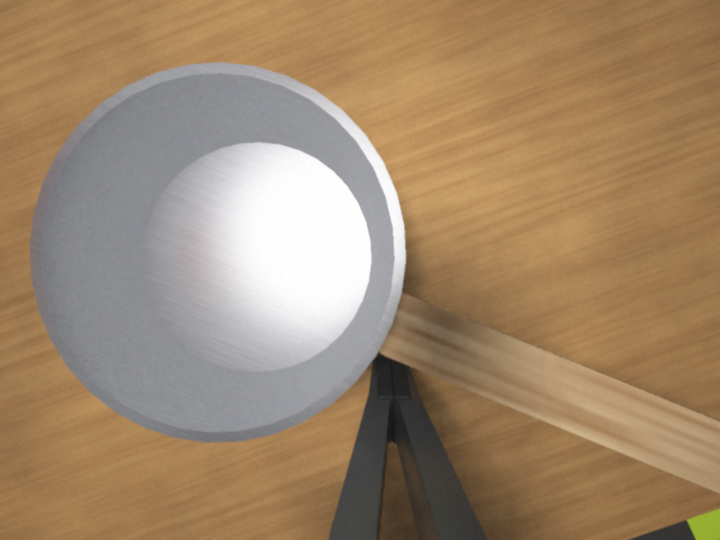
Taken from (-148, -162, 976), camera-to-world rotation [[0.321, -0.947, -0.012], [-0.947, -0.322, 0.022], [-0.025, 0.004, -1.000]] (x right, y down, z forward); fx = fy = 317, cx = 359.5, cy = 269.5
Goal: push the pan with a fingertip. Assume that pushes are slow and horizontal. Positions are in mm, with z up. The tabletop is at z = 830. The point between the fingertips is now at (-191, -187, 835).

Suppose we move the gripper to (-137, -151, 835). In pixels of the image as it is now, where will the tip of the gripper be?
(352, 236)

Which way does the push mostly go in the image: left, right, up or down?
up

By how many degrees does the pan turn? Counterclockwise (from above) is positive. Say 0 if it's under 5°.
27
